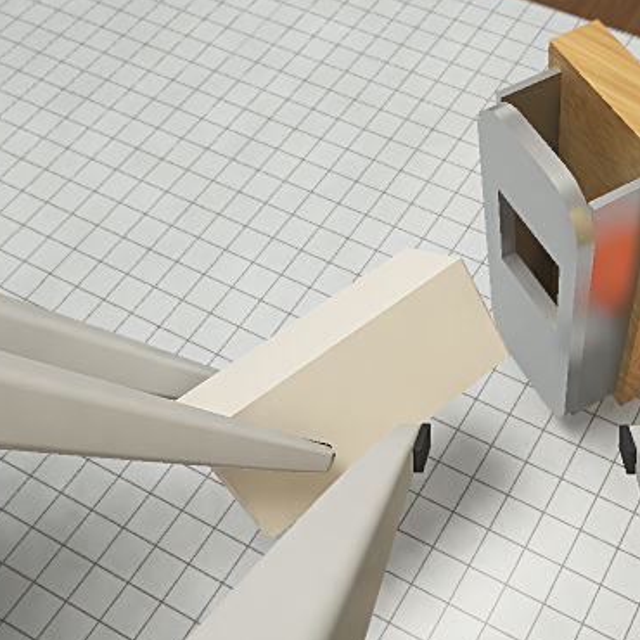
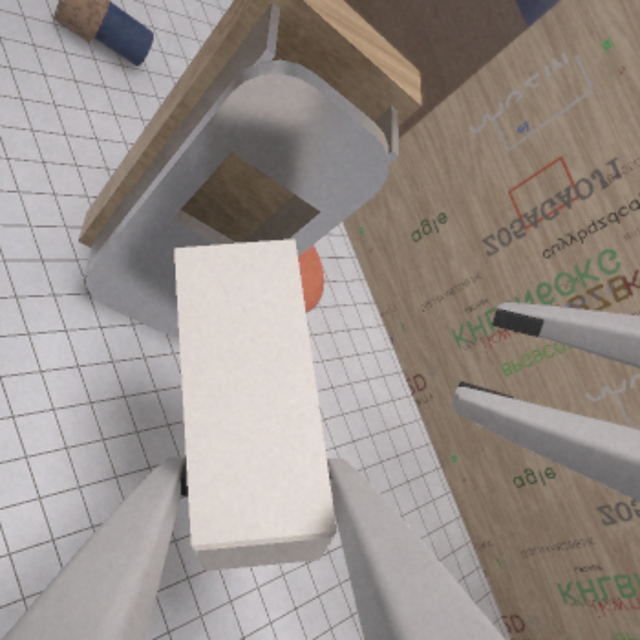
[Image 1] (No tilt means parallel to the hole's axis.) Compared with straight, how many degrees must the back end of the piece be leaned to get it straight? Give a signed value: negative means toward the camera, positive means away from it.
+8°
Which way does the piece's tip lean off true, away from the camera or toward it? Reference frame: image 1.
Away
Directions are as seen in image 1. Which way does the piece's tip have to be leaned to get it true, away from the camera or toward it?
Toward
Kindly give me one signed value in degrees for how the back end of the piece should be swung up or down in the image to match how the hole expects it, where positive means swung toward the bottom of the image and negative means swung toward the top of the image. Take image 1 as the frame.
-8°
